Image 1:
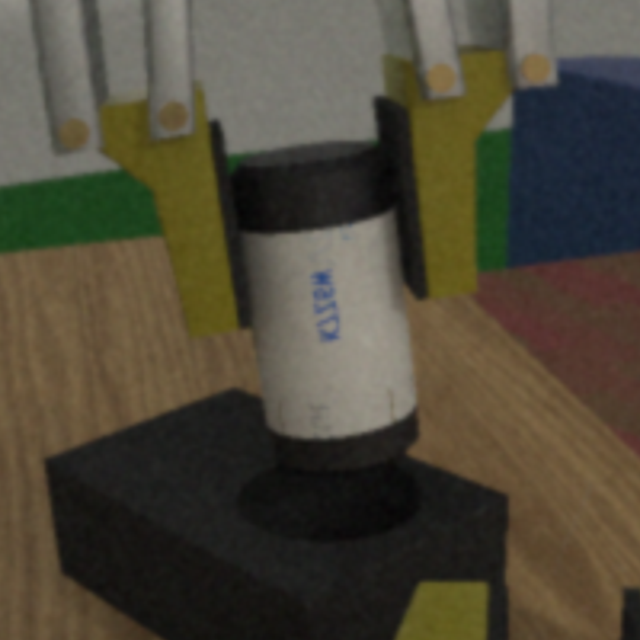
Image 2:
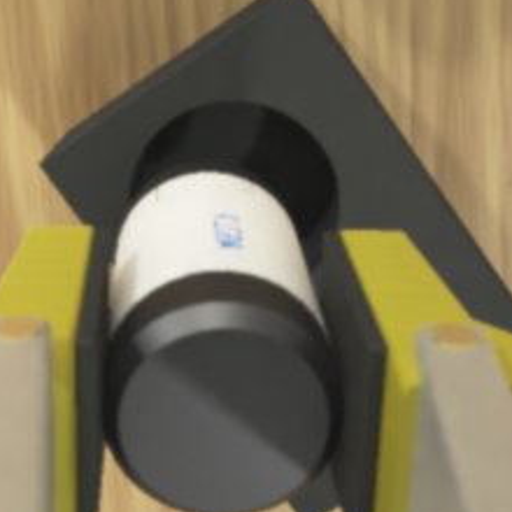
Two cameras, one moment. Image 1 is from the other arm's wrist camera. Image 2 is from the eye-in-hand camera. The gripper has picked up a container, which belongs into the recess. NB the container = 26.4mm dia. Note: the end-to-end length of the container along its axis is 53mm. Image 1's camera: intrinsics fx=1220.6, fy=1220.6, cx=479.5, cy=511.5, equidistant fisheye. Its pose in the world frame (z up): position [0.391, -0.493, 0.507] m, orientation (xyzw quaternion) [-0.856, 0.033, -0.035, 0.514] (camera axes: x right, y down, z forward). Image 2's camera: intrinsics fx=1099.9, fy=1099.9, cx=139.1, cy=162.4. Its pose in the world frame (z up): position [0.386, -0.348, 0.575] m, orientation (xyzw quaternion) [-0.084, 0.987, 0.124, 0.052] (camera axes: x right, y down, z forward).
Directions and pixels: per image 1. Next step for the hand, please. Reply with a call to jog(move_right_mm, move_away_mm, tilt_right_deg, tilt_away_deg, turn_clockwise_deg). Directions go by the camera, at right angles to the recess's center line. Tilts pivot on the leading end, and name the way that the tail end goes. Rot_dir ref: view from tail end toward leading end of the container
jog(-3.3, -4.2, 6, -3, 0)
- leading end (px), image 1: (347, 450)
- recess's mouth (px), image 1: (330, 496)
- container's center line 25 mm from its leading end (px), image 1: (328, 315)
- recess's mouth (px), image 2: (233, 204)
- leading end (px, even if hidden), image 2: (205, 239)
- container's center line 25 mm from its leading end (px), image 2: (212, 309)
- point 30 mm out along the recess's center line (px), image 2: (223, 266)
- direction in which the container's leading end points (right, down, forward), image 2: [0.02, -0.30, 0.95]
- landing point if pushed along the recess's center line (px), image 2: (208, 226)
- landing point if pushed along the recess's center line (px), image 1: (348, 484)
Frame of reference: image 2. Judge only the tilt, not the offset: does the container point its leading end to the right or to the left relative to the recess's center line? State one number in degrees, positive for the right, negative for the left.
-6
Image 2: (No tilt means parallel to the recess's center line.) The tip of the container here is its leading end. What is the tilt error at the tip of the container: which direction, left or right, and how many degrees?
Left, 6°
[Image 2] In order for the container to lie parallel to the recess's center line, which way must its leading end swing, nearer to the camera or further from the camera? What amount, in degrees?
3° further
